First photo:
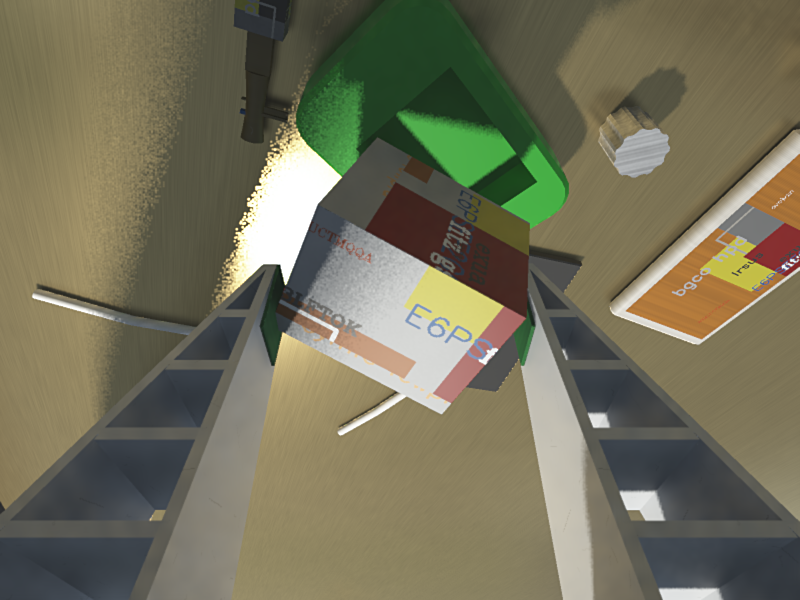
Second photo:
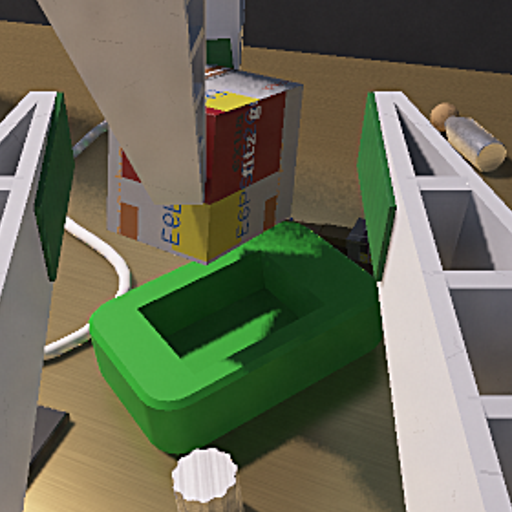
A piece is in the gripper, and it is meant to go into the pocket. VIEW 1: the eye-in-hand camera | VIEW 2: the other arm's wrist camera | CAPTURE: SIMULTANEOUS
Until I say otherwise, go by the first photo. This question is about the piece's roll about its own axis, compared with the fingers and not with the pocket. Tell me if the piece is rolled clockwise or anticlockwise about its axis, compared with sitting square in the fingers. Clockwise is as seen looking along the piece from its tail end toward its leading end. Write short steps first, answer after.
Across its leading end, its midline runs from (353, 193) to (494, 270)
Square in the fingers, that would run from (347, 223) to (506, 241)
So it's rolled about 25° clockwise
Answer: Clockwise
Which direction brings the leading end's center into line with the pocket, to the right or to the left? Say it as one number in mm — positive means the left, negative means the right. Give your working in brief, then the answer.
Leading end at (424, 232), pocket at (449, 165)
Gap along the axis ≈ 27.7 mm
Pushed straight in, it lands at (421, 185)
Its miss has a component of 29.2 px to the left
Scale that way ≈ 2.91 px/mm
Offset = 29.2 / 2.91 = 10.0 mm
Answer: -10.0
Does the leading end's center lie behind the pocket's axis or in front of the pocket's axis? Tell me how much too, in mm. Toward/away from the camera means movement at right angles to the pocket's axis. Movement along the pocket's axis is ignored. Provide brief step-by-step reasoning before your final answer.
The first photo: leading end at (424, 232), pocket at (449, 165)
The second photo: leading end at (201, 223), pocket at (229, 306)
Let g be the gap along the axis, d the offset away from the first photo's camera, and s the offset to the right in the first photo
s ≈ -10.0 mm
In the first photo it looks 18.2 mm out along the axis: 0.48 g + 0.87 d + 0.05 s = 18.2
In the second photo it looks 28.0 mm out along the axis: 0.76 g + 0.07 d - 0.64 s = 28.0
Solving: g = 27.9 mm, d = 6.1 mm
Answer: Behind, 6.1 mm
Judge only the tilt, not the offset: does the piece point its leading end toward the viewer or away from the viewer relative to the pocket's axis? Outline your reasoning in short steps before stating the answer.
Leading end at (424, 232)
30 mm back along its center line: (402, 284)
If it were straight, that would be at (428, 299)
The difference has a component of 14.8 px toward the viewer
At about 2.8 px/mm, that's 14.8 / 2.8 = 5.3 mm
Its tail end leans asin(5.3 / 30) = 10° that way, so its leading end points away from the viewer
Answer: Away
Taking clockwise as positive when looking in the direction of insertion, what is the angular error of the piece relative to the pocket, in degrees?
-25°
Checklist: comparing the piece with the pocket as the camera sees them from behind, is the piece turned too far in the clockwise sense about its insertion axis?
No
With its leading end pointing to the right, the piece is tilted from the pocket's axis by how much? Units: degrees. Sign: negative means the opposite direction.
+12
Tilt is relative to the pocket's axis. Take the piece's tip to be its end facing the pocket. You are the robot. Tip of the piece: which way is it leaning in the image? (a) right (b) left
a
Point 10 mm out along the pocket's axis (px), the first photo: (451, 181)
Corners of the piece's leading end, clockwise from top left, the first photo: (377, 137), (530, 222), (463, 311), (332, 240)
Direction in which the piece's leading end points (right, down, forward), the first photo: [0.23, -0.57, 0.79]
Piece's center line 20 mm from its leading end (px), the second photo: (205, 165)
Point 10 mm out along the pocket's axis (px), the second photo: (226, 283)
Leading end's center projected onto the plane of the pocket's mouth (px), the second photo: (212, 288)
